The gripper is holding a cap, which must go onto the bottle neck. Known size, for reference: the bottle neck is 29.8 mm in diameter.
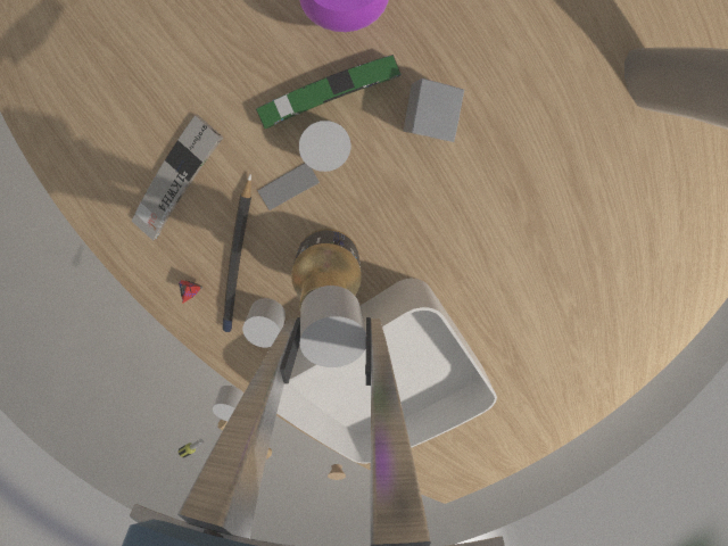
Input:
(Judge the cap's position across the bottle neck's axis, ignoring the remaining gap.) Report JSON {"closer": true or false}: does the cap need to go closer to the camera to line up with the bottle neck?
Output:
{"closer": false}
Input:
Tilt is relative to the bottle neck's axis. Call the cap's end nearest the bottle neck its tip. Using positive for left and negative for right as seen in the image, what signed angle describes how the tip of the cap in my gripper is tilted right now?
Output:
5.0°
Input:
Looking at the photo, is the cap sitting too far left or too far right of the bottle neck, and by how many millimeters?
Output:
Too far right, 4.1 mm
